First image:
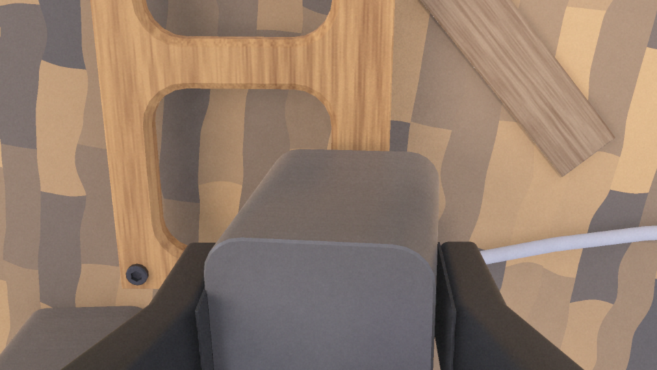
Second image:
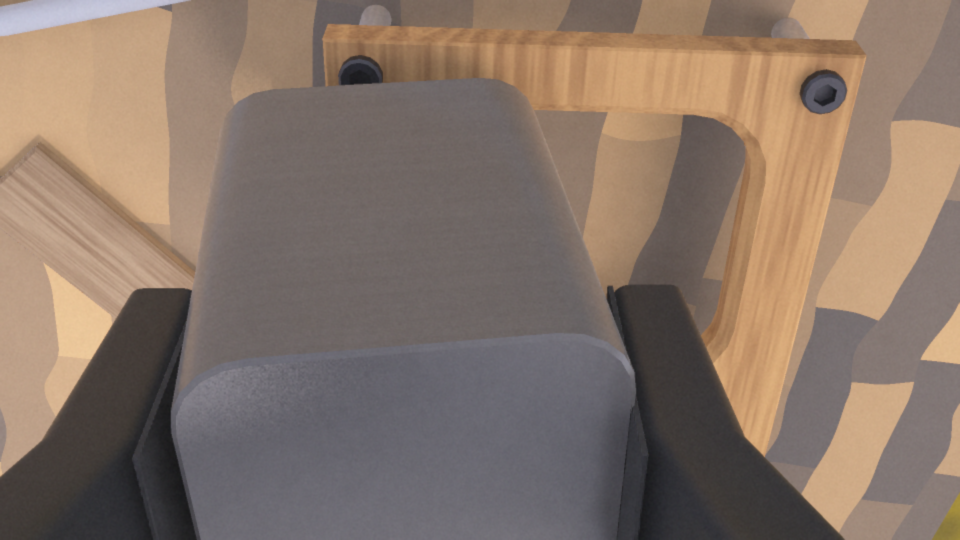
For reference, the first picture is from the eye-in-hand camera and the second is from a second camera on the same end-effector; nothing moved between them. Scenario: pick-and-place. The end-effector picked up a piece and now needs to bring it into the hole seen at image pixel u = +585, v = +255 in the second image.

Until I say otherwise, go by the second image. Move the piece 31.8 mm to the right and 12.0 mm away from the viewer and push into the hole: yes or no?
No. Tilt the piece's back end 8° to the left, pivoting on its leading end. Then make that move, and guide it straight in.
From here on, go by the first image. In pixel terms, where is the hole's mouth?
[242, 177]
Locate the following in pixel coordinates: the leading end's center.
[354, 228]
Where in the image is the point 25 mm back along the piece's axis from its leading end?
[342, 268]
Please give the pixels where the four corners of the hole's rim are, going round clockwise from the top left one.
[146, 89], [331, 91], [330, 258], [161, 256]
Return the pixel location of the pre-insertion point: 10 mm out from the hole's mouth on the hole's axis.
[237, 190]
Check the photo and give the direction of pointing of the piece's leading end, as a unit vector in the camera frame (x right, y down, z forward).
[0.16, -0.34, 0.93]
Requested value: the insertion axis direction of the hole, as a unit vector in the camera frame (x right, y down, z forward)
[0.02, -0.35, 0.94]
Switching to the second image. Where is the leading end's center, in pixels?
[386, 220]
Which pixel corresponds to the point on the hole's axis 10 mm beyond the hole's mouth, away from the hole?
[589, 290]
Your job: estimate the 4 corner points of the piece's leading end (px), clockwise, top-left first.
[215, 94], [534, 76], [526, 323], [256, 345]
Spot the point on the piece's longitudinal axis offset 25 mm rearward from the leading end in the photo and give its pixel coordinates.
[395, 319]
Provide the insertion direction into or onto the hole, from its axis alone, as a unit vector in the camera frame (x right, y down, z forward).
[0.02, -0.57, 0.82]
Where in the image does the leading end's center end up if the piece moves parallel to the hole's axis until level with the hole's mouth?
[391, 190]
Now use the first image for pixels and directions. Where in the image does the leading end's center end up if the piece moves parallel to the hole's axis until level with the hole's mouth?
[354, 215]
